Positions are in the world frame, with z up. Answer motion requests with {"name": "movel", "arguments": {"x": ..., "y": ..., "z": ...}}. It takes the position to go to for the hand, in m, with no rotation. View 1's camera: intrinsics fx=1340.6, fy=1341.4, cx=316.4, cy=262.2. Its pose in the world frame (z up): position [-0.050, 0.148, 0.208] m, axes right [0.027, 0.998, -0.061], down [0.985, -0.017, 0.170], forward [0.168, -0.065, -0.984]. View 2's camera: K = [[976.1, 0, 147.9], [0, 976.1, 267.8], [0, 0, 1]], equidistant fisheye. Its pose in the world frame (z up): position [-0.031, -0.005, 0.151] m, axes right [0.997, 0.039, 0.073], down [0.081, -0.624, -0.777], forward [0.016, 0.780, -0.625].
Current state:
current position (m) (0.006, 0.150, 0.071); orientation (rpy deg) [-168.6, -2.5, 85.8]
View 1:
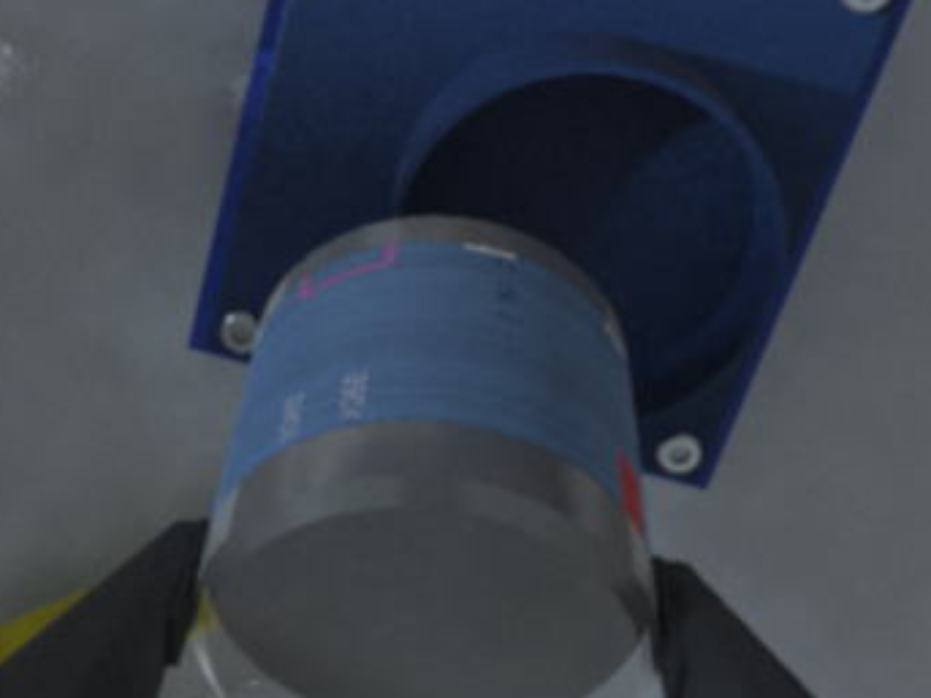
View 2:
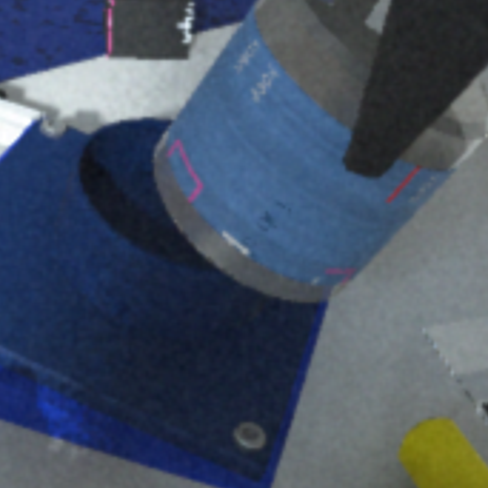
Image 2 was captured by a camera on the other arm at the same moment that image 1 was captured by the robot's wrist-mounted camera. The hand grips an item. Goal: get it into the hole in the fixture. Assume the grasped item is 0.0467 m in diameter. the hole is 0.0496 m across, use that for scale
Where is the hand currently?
(0.006, 0.150, 0.071)
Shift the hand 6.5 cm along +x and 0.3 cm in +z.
{"name": "movel", "arguments": {"x": 0.071, "y": 0.150, "z": 0.074}}
